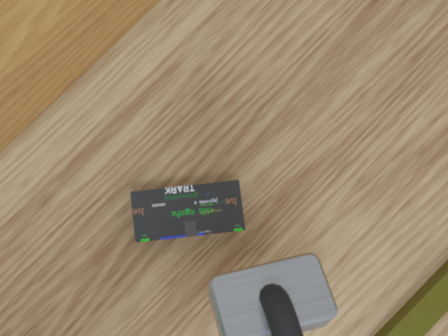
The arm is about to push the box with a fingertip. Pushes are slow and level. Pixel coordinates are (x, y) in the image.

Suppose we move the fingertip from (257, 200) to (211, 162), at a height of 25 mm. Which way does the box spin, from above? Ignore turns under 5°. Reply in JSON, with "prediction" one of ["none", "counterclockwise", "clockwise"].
{"prediction": "counterclockwise"}

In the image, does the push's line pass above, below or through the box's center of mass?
Above it
